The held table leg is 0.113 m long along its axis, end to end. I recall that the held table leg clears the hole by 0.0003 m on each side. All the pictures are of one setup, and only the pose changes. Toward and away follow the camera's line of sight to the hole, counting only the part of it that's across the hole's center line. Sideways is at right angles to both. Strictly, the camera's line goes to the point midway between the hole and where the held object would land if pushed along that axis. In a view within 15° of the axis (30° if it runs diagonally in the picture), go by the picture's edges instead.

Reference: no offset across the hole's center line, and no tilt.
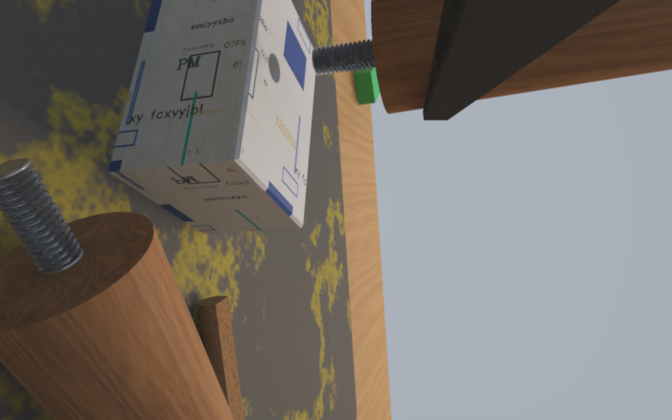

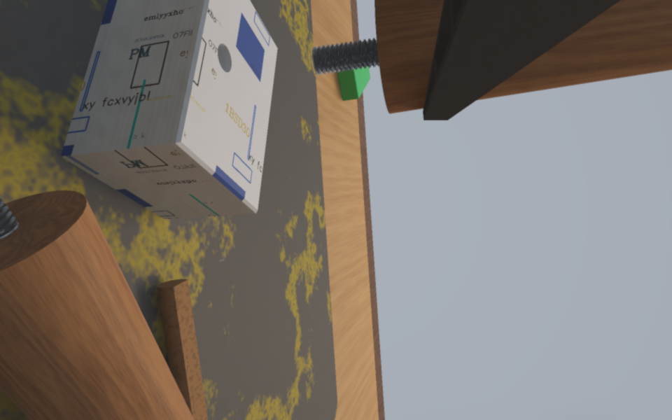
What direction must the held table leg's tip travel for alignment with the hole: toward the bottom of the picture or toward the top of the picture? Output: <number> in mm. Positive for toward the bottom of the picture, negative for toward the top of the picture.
-4.8
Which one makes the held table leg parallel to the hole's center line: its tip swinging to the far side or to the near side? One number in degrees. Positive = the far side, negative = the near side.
3.1
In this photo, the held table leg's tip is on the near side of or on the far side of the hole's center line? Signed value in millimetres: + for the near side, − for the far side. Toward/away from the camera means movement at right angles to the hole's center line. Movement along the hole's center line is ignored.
4.9
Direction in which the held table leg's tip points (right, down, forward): [-0.97, 0.07, 0.22]

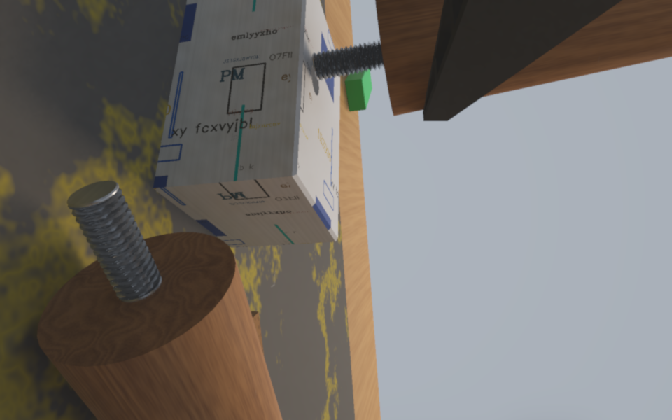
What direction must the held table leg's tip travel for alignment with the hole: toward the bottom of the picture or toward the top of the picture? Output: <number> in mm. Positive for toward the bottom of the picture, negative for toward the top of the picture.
3.6
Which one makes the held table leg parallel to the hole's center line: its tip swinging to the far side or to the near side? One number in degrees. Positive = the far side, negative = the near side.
1.9
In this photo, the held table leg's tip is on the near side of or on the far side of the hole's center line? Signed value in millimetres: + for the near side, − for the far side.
3.3
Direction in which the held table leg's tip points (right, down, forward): [-0.97, 0.13, 0.19]

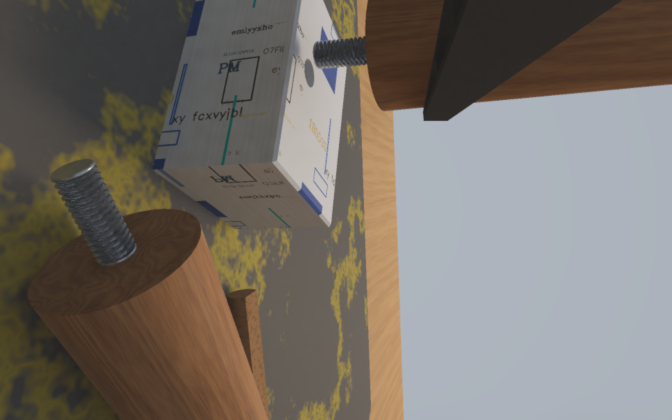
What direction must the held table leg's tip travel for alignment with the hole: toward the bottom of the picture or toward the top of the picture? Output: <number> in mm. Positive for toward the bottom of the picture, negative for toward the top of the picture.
4.7
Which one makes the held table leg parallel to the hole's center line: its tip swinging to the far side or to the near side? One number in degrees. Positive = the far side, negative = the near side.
-3.7
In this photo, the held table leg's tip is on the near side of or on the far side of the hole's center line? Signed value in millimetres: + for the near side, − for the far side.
4.3
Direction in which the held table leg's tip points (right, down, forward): [-0.94, -0.02, 0.35]

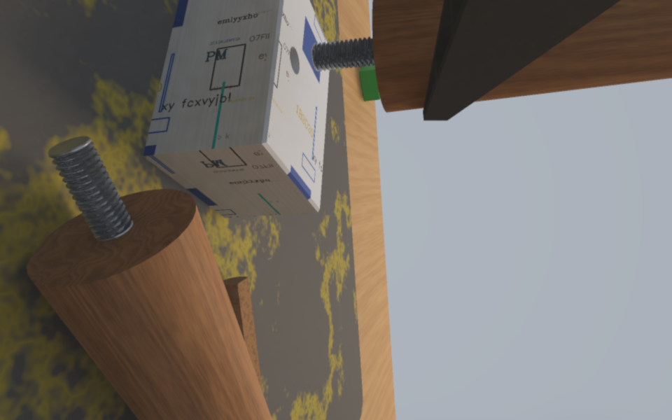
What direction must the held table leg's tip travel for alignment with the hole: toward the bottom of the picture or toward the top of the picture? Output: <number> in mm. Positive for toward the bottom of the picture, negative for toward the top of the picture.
0.0
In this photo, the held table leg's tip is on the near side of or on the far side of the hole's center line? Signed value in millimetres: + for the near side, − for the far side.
11.7
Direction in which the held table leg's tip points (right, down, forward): [-0.96, 0.02, 0.26]

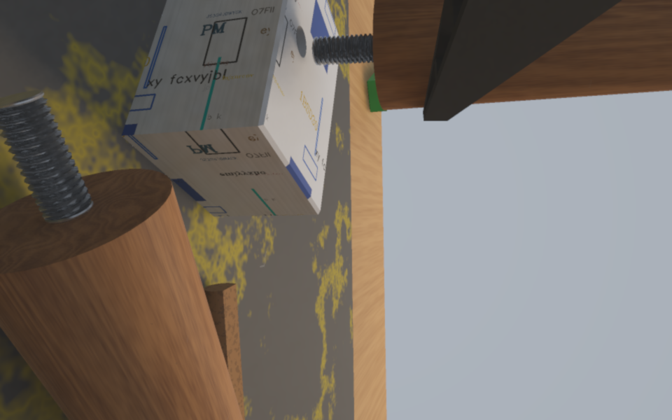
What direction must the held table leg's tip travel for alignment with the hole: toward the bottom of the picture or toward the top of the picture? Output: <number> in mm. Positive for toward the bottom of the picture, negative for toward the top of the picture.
-3.0
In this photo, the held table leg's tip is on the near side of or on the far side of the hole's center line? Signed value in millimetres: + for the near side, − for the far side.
-2.5
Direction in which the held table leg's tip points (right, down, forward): [-0.97, -0.03, 0.26]

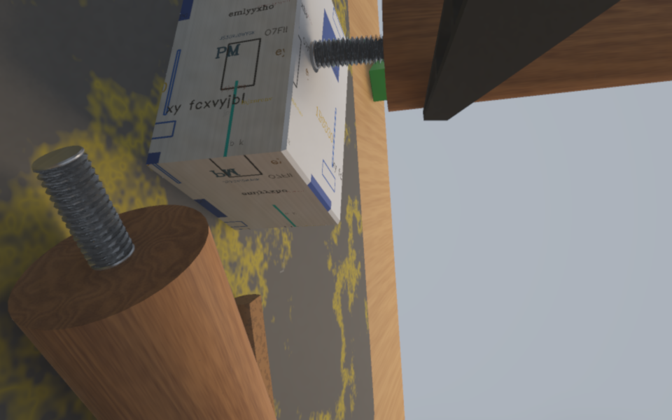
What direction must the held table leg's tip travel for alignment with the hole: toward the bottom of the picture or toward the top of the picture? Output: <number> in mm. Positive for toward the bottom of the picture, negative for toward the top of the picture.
0.6
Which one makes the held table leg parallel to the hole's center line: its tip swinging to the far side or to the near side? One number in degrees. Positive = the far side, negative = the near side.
6.3
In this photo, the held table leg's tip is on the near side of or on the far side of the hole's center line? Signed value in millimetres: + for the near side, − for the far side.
1.8
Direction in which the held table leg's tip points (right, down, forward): [-0.99, 0.04, 0.15]

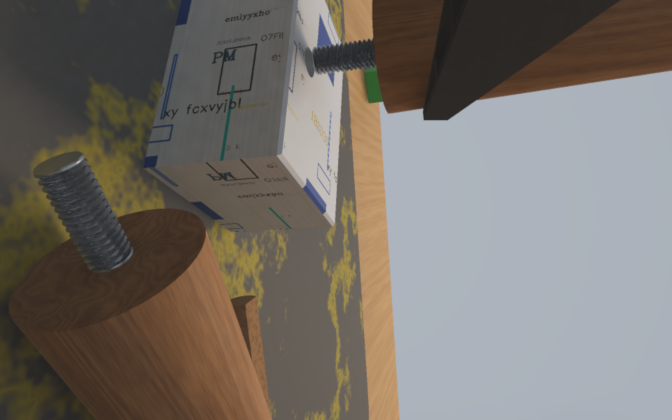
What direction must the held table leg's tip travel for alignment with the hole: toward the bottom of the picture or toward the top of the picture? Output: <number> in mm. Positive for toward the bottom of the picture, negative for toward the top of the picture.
0.1
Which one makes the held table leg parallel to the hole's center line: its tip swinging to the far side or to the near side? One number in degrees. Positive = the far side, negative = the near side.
0.4
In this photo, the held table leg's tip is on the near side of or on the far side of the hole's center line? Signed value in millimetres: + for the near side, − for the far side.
0.1
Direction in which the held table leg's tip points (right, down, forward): [-0.96, 0.06, 0.26]
